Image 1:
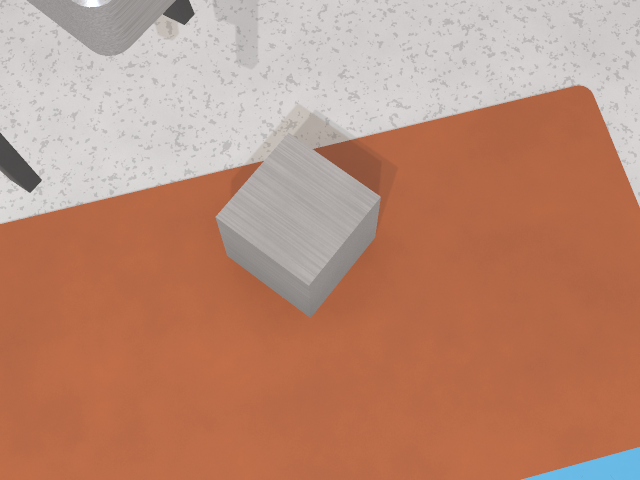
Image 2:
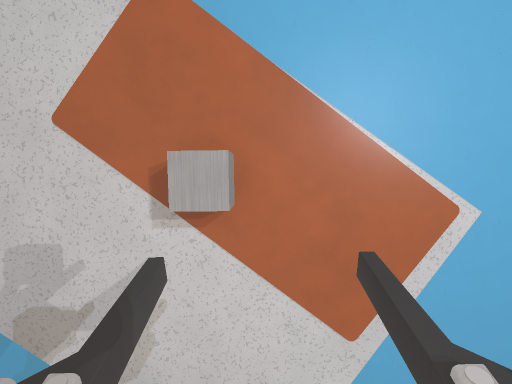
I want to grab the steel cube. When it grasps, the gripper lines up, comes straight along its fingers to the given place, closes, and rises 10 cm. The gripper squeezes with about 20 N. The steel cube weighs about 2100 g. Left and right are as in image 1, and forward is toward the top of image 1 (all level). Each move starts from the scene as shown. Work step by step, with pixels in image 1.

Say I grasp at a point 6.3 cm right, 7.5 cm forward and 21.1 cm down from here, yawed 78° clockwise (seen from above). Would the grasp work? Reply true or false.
Open fingertips: (246, 134) and (361, 181)
Their height above the table: 4.0 cm
Way in: clear.
The fingers overlap it by 2.2 cm from their tips.
They meet a corner or a slope.
That's too steep for friction to hold.
Answer: false

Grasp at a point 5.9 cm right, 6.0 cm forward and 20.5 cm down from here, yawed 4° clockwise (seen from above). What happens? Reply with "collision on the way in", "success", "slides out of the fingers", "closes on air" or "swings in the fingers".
Open fingertips: (252, 222) and (337, 132)
Their height above the table: 4.7 cm
Way in: a finger hits the steel cube at (229, 206).
Answer: collision on the way in

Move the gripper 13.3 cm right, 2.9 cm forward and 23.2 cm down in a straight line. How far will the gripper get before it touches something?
Path of the gripper's tip: (104, 94) to (423, 242)
Height above the table: 25.1 cm to 1.9 cm
Nothing is in the way.
Answer: All the way

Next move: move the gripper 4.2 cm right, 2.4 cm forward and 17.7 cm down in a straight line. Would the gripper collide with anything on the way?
Path of the gripper's tip: (104, 94) to (261, 217)
Height above the table: 25.1 cm to 7.5 cm
Nothing is in the way.
Answer: No
